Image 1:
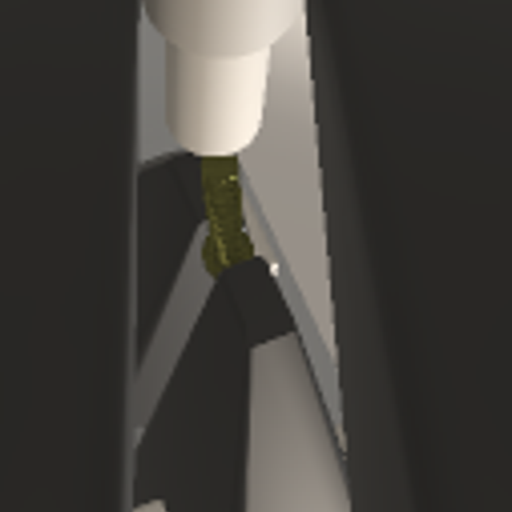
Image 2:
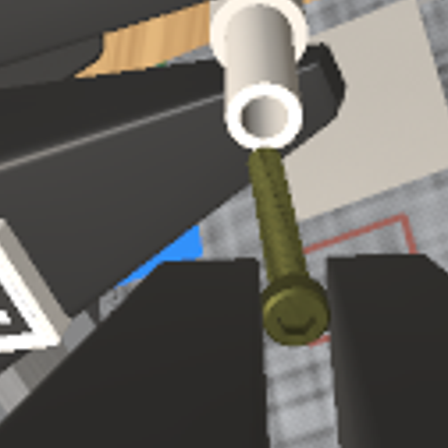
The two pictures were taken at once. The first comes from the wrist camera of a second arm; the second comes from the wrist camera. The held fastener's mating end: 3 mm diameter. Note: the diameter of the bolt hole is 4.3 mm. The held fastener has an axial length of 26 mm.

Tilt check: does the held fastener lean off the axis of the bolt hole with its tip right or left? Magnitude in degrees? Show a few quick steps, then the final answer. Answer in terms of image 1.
Tip at (219, 164)
20 mm back along its center line: (226, 240)
If it were straight, that would be at (212, 259)
The difference has a component of 13.3 px right
At about 11.67 px/mm, that's 13.3 / 11.67 = 1.1 mm
Its tail end leans asin(1.1 / 20) = 3° that way, so its tip points left
So: Left, 3 degrees
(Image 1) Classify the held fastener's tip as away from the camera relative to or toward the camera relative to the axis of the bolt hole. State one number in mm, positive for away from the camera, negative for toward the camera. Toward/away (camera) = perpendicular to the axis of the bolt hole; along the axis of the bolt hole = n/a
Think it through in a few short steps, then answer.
Image 1: tip at (219, 164), bolt hole at (213, 112)
Image 2: tip at (265, 161), bolt hole at (264, 117)
Let g be the gap along the axis, d the offset away from image 1's camera, and s the offset to the right in image 1
s ≈ 0.7 mm
In image 1 it looks 3.9 mm out along the axis: 0.43 g - 0.9 d + 0.01 s = 3.9
In image 2 it looks -0.2 mm across the axis (right is positive): 0.91 d - 0.41 s = -0.2
Solving: g = 9.3 mm, d = 0.1 mm
So: 0.1
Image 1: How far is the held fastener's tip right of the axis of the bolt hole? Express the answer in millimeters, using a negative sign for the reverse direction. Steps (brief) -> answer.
Tip at (219, 164), bolt hole at (213, 112)
Gap along the axis ≈ 9.2 mm
Pushed straight in, it lands at (223, 111)
Its miss has a component of 10.7 px right
Scale that way ≈ 14.33 px/mm
Offset = 10.7 / 14.33 = 0.7 mm
So: 0.7
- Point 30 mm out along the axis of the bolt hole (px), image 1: (203, 263)
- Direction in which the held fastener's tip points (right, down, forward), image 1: [-0.06, -0.48, -0.87]
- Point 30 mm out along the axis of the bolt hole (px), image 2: (277, 315)
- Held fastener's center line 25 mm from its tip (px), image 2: (295, 314)
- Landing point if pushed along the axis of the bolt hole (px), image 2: (261, 110)
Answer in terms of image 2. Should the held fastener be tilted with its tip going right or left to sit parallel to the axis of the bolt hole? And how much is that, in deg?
Right, 3 degrees
